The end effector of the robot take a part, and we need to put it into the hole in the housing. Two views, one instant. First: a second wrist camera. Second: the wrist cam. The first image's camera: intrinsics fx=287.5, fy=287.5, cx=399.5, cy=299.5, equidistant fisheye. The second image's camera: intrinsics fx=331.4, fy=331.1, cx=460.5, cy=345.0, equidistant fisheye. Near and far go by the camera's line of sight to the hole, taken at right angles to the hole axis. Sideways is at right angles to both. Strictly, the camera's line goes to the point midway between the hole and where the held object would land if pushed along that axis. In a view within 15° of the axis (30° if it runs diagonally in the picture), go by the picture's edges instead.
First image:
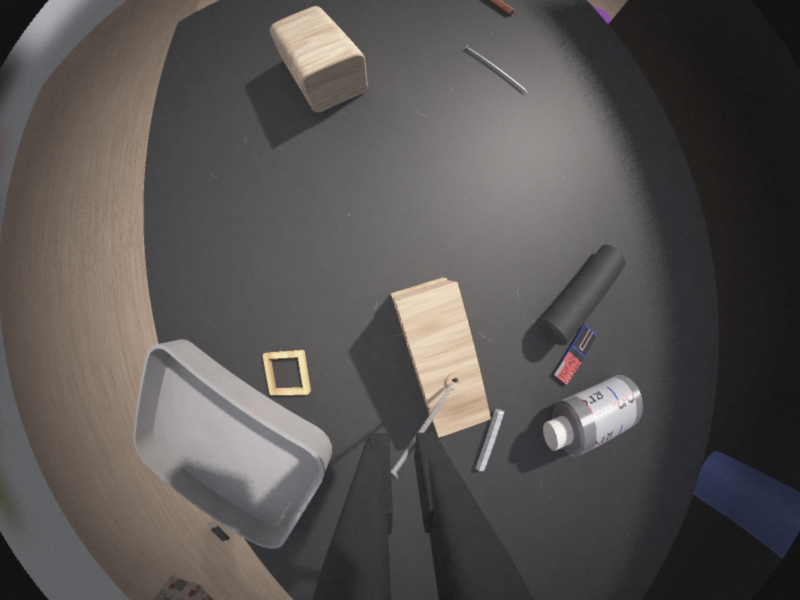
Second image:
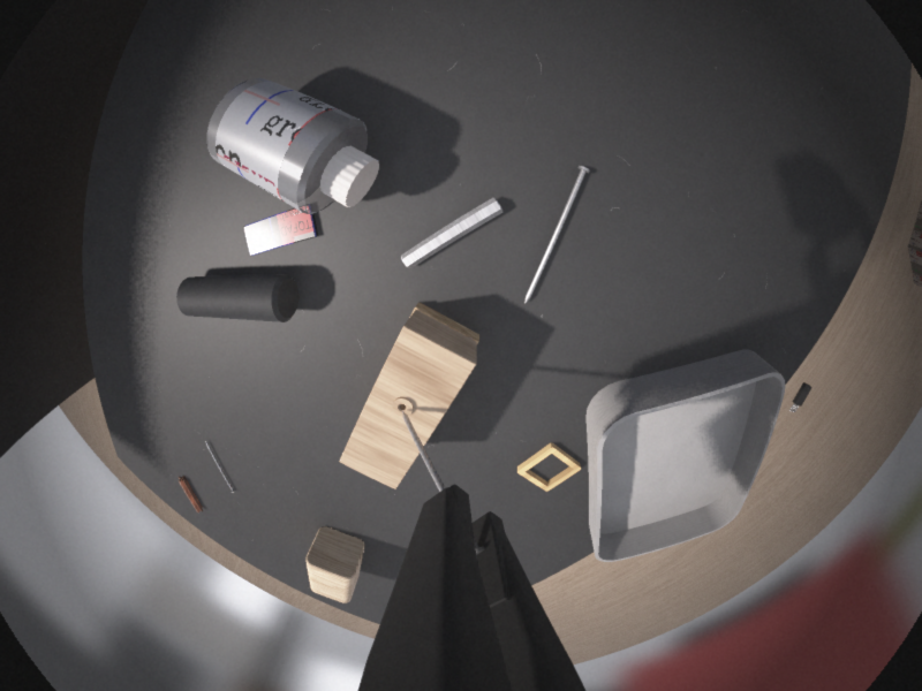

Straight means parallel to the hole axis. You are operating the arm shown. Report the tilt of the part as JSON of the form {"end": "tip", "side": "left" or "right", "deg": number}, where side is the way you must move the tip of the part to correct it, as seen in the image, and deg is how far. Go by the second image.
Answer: {"end": "tip", "side": "right", "deg": 33}
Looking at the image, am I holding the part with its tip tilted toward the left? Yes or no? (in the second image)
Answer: Yes
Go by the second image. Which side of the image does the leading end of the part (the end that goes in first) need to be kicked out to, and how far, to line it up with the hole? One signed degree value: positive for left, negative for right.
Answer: -33°
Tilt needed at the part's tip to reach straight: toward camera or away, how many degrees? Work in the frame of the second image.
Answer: Away, 3°
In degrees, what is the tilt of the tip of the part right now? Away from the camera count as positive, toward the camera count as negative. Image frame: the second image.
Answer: -3°
